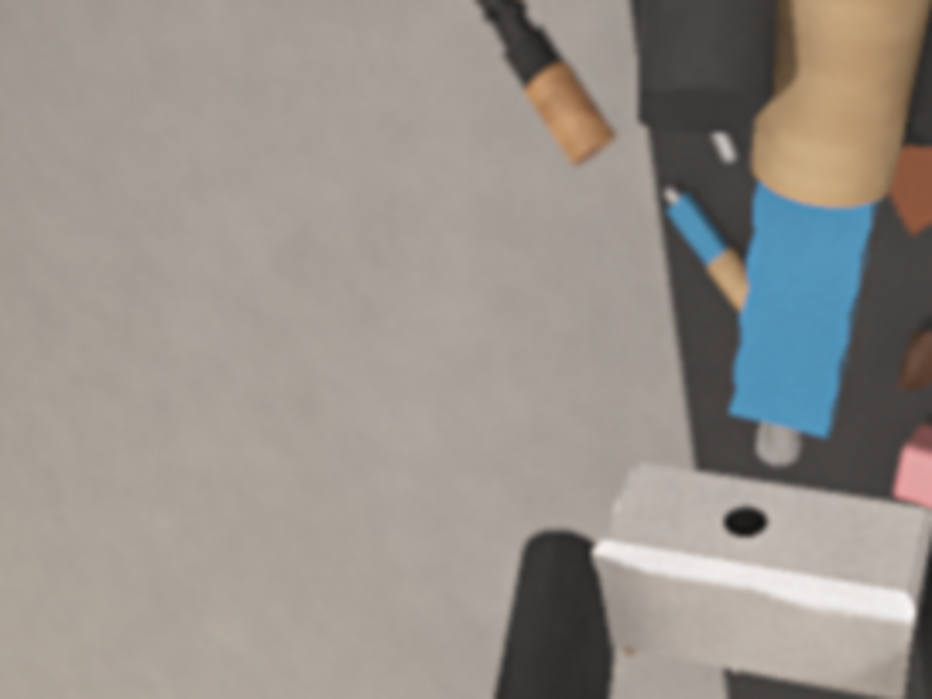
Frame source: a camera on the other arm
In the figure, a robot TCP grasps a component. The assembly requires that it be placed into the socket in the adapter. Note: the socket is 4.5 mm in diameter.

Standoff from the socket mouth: 11.6 mm
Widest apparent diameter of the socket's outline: 43 px
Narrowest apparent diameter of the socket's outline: 30 px
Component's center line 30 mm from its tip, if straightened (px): (774, 141)
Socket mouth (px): (745, 521)
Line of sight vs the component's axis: 50°
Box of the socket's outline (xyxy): [724, 506, 767, 537]
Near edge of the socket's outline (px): (745, 537)
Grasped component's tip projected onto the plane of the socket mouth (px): (778, 538)
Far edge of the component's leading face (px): (777, 438)
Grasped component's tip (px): (777, 451)

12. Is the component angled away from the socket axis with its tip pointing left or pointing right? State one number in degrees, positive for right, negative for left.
-7

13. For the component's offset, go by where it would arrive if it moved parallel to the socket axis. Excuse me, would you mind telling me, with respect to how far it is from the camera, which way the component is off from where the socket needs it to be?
Too near the camera

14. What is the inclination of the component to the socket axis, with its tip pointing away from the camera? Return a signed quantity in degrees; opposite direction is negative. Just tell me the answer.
-1
